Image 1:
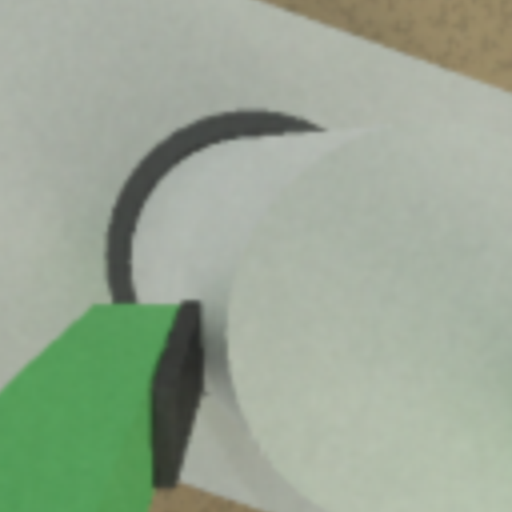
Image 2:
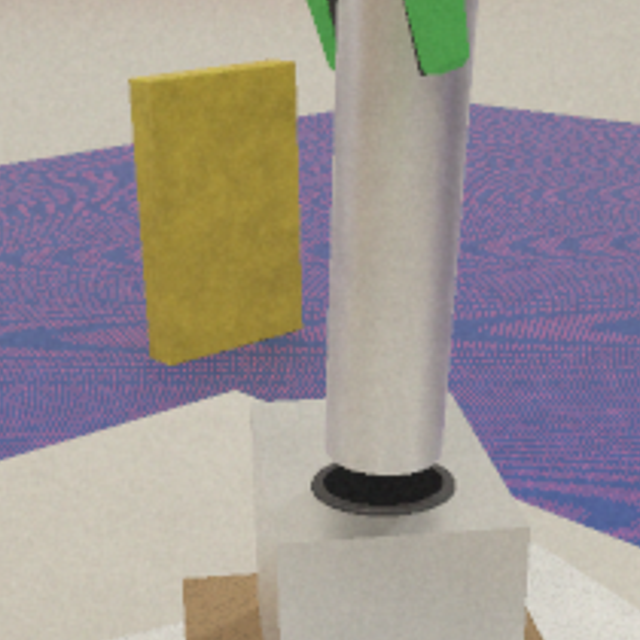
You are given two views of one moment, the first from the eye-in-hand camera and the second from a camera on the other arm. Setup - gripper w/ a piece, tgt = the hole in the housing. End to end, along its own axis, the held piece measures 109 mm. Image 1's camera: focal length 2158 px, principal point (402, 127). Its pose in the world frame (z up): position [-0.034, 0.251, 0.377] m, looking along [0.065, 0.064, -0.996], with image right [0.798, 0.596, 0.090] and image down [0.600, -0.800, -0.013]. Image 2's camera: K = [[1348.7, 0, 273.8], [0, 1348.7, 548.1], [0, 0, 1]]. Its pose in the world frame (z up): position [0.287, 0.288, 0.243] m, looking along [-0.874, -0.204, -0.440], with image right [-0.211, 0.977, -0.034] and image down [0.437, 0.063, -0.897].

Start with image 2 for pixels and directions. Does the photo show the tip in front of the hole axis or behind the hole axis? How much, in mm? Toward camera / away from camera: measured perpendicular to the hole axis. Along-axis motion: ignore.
0.0 mm
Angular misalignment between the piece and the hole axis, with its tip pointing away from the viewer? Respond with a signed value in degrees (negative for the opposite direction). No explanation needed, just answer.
+4.7
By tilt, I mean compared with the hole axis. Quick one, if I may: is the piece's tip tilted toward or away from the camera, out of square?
Away
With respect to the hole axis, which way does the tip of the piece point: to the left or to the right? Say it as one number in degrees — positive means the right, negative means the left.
-2.7
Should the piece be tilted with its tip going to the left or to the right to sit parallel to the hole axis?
Right
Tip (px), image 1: (253, 259)
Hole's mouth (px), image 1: (252, 255)
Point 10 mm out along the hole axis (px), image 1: (253, 259)
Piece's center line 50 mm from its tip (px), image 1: (313, 283)
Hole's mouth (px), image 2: (383, 481)
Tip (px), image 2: (383, 447)
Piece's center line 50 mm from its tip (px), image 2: (393, 252)
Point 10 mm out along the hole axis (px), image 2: (383, 443)
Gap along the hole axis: 9.0 mm
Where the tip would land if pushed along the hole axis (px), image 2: (383, 481)
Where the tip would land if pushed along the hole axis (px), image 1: (252, 256)
